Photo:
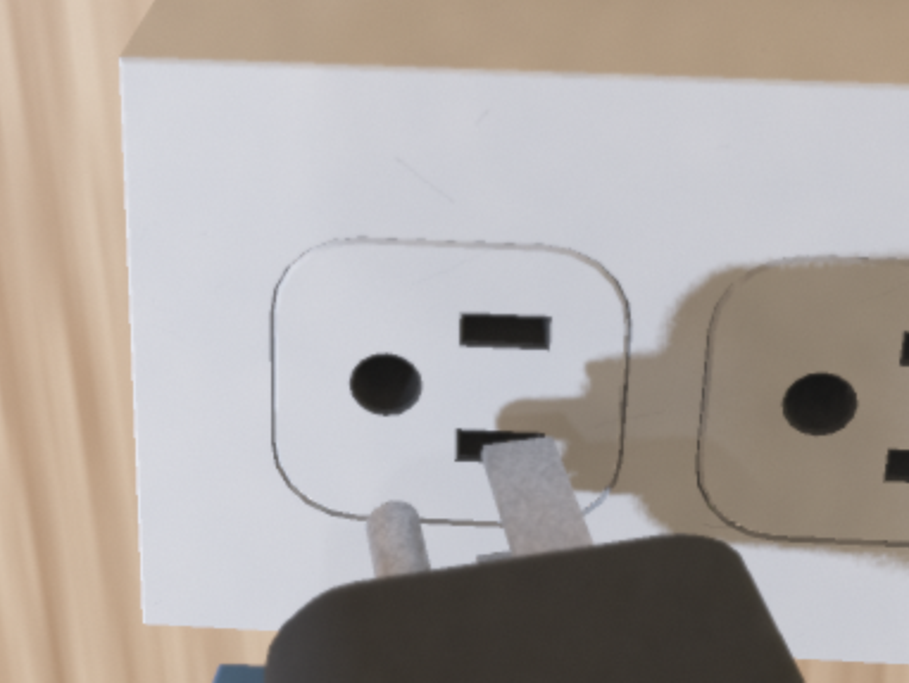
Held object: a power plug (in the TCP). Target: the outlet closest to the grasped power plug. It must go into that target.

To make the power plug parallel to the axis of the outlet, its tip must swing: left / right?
Right
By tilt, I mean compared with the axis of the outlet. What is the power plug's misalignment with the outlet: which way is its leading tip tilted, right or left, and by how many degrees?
Left, 13 degrees
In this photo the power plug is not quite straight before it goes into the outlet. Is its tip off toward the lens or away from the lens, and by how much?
Toward the lens, 5°
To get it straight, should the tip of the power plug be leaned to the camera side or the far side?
Lean it 5° to the far side.
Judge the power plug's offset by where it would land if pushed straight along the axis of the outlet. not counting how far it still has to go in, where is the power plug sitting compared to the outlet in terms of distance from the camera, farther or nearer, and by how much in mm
farther, 5.5 mm
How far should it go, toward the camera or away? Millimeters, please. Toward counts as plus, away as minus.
+5.5 mm
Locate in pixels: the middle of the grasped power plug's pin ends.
[456, 508]
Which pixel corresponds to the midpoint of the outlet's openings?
[448, 387]
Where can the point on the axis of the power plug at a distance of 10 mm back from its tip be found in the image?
[484, 612]
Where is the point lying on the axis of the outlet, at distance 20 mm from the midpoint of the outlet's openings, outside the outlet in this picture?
[447, 563]
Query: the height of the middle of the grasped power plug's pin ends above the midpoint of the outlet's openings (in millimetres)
8.5 mm
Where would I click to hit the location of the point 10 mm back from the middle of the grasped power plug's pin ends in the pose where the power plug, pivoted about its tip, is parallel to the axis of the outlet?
[456, 605]
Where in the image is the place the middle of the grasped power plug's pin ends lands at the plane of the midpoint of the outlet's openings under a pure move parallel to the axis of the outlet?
[456, 437]
